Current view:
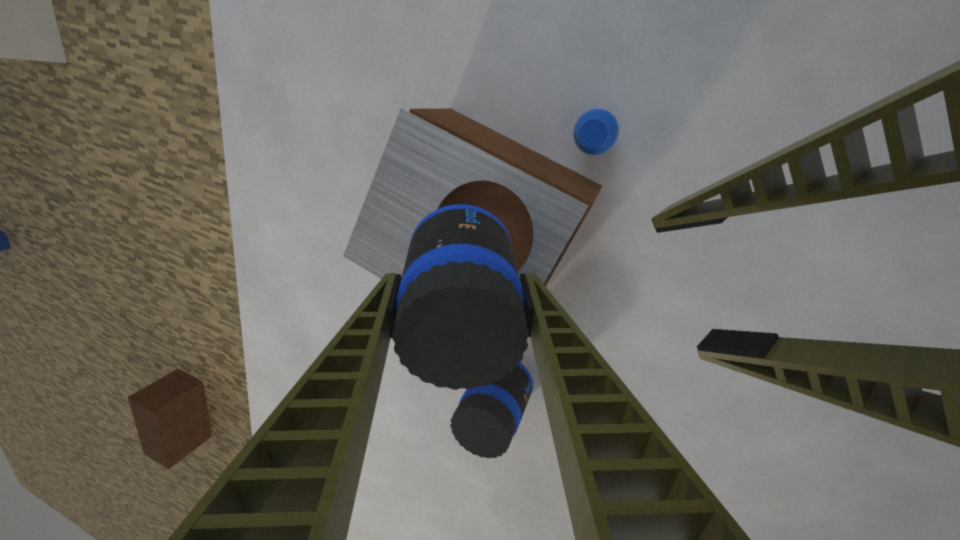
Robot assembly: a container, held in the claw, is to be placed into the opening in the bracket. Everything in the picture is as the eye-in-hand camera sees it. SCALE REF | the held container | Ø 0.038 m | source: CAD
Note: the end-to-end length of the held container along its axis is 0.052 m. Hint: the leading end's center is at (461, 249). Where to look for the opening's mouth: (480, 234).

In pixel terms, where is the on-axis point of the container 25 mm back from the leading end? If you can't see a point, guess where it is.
(461, 286)
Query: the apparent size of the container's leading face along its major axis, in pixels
90
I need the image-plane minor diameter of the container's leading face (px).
79
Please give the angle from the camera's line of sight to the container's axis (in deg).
28
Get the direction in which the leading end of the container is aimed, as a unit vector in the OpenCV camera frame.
[-0.04, -0.52, 0.85]
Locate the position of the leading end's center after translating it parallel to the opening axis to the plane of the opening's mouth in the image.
(476, 243)
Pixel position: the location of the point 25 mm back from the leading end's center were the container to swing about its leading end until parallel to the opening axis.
(436, 260)
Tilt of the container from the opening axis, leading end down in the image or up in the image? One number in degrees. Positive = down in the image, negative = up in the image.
-25
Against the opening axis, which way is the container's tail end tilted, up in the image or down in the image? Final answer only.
down
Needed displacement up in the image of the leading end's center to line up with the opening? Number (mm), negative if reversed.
2.7
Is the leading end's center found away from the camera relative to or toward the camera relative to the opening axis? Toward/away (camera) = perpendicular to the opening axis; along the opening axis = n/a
away
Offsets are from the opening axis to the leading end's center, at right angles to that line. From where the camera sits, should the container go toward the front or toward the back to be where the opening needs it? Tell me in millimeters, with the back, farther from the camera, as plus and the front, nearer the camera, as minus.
-3.4 mm
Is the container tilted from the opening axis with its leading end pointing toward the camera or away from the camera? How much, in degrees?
9 deg away
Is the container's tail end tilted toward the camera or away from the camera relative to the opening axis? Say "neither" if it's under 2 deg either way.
toward
